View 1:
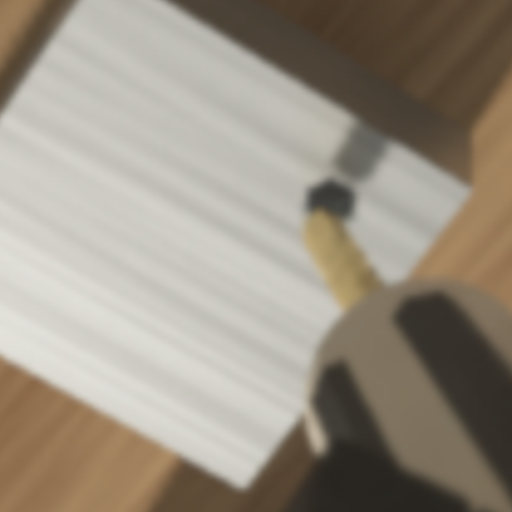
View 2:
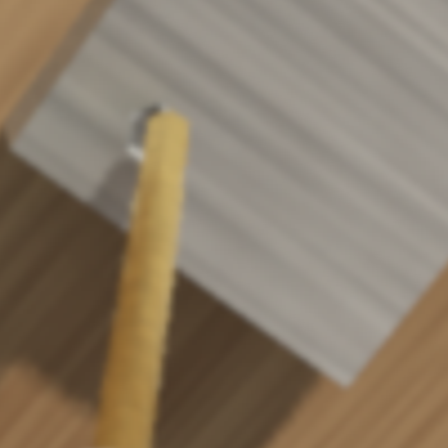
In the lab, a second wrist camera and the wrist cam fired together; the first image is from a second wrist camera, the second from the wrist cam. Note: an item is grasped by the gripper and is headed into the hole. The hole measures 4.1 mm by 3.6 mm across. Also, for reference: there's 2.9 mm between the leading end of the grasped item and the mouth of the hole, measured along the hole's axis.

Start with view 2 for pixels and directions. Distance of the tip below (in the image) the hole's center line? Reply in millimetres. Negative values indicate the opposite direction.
-0.9
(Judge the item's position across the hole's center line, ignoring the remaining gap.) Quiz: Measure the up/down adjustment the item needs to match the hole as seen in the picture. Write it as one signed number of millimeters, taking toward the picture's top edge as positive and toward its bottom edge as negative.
-0.9 mm
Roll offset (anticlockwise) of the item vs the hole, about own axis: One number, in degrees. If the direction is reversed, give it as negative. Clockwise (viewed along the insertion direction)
4.6
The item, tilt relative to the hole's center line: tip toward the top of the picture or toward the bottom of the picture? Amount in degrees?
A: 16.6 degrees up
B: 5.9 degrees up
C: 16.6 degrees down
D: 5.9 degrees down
A
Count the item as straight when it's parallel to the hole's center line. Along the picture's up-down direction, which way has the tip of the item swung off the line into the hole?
Upward
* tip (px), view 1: (321, 230)
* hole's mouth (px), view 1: (331, 203)
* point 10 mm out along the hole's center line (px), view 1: (324, 263)
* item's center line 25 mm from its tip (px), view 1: (363, 296)
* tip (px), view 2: (168, 129)
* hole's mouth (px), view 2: (155, 134)
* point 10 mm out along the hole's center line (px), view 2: (171, 161)
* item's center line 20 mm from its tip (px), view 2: (148, 265)
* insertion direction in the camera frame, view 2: [-0.03, -0.42, 0.91]
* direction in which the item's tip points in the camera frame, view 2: [0.14, -0.65, 0.74]
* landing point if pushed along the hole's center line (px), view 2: (164, 122)
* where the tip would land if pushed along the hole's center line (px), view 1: (323, 213)
